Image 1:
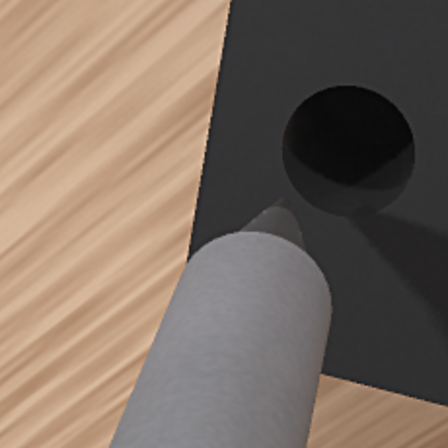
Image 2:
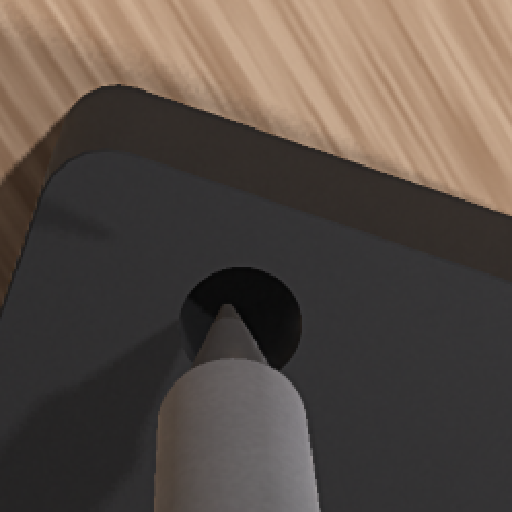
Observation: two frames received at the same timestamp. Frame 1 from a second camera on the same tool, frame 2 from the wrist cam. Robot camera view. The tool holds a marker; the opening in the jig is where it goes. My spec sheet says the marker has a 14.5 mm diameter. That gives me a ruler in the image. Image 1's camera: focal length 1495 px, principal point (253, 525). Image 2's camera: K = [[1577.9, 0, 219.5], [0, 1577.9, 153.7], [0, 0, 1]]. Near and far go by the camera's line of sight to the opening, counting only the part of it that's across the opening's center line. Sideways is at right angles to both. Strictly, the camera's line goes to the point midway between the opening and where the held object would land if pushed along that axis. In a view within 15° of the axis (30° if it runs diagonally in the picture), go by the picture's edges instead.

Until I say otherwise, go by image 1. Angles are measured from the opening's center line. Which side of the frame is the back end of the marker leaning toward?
Right

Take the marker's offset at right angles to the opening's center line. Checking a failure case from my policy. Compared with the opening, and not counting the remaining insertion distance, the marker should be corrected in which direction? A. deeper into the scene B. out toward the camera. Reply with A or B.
B

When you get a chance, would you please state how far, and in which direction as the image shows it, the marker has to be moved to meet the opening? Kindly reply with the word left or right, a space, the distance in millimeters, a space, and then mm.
right 3.8 mm

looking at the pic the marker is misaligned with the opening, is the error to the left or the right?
to the left

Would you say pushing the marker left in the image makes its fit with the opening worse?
Yes

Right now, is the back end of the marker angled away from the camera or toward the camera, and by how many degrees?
Toward the camera, 2 degrees
